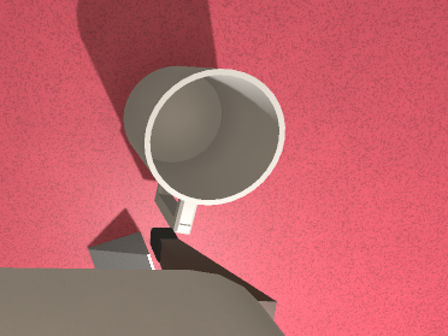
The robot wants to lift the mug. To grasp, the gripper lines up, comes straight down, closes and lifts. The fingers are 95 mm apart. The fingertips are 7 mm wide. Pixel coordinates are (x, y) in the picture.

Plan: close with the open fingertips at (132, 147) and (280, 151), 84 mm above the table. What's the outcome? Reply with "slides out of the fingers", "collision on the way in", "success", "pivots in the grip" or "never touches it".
success
